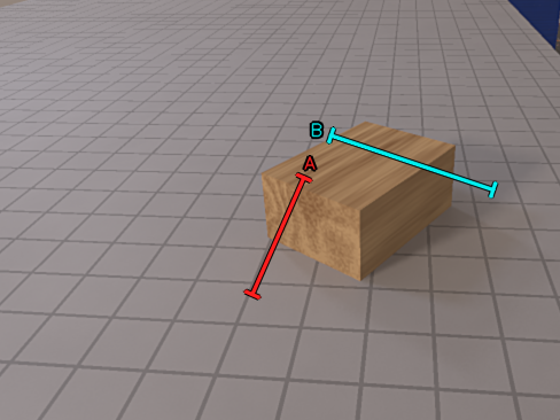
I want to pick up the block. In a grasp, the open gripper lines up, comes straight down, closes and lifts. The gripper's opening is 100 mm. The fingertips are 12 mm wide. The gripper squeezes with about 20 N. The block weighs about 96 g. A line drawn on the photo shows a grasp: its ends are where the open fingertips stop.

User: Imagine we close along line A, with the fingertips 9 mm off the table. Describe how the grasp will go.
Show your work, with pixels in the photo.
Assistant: Open fingertips: (252, 294) and (303, 177)
Way in: clear.
The fingers overlap it by 26 mm from their tips.
They meet a corner or a slope.
That's too steep for friction to hold.
Answer: It slips out as the fingers close.
